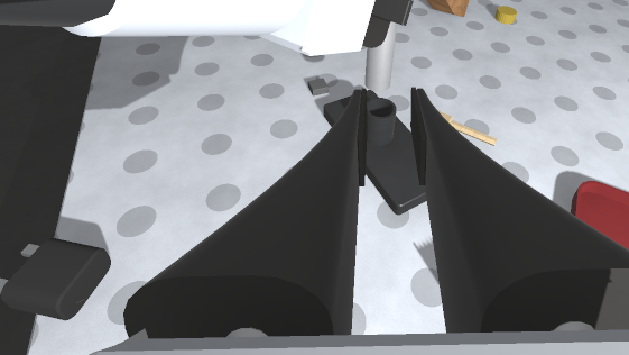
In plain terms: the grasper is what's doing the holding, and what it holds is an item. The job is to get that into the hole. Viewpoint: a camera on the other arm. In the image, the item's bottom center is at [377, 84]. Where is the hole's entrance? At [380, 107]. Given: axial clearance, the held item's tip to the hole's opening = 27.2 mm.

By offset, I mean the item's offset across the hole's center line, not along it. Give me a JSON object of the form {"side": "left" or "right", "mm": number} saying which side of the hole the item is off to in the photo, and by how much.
{"side": "left", "mm": 4}
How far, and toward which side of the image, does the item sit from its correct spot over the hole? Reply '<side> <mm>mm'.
left 4mm
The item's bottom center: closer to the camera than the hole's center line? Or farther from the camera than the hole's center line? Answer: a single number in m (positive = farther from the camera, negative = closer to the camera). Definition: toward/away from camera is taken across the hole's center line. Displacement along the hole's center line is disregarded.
-0.002
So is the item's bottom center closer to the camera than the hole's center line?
yes
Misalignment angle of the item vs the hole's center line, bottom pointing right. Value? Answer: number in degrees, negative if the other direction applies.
0
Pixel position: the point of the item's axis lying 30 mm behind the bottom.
[380, 52]
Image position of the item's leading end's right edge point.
[390, 85]
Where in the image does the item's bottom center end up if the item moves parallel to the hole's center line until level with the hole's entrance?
[375, 109]
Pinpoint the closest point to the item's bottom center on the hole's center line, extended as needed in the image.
[383, 82]
